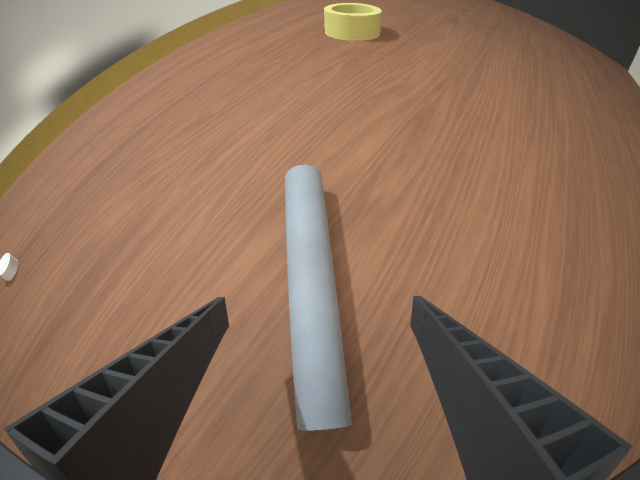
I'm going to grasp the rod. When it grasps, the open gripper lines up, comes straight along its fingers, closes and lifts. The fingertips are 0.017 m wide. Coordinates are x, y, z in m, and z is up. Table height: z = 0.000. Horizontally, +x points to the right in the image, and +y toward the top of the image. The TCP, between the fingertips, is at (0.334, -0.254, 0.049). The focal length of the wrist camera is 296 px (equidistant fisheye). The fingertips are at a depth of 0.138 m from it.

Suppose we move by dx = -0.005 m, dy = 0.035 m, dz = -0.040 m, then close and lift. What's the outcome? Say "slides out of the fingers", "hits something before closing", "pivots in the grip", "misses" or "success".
success

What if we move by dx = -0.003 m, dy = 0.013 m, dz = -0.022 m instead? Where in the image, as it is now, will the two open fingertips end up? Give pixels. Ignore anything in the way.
(236, 302) and (394, 302)

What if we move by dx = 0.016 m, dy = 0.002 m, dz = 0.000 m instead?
(258, 309) and (441, 305)

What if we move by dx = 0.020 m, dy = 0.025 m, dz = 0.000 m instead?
(269, 266) and (440, 263)

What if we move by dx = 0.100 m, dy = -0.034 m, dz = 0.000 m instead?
(437, 376) and (575, 348)

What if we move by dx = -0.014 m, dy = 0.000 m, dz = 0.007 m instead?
(196, 306) and (386, 308)

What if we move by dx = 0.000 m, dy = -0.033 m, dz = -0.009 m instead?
(226, 379) and (413, 380)

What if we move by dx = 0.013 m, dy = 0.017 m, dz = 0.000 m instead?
(255, 280) and (431, 278)

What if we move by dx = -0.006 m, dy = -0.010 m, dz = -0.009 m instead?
(220, 335) and (399, 336)
